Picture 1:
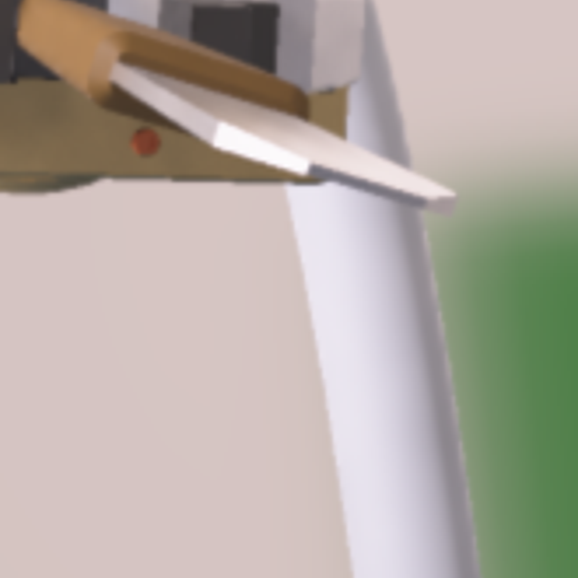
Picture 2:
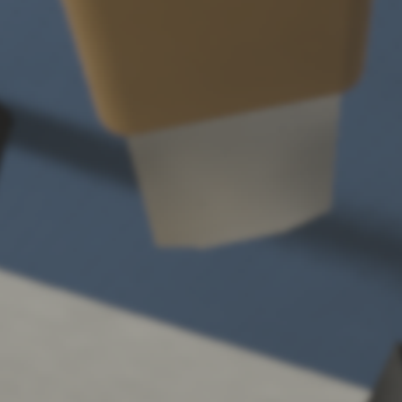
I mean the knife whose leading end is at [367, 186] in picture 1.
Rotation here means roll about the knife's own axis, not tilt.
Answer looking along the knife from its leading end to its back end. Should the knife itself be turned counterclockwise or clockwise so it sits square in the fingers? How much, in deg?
15° counterclockwise
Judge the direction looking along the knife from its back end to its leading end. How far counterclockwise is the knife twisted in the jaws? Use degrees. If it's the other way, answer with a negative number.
15
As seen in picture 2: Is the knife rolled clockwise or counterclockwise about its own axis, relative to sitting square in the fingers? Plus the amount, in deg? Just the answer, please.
15° counterclockwise
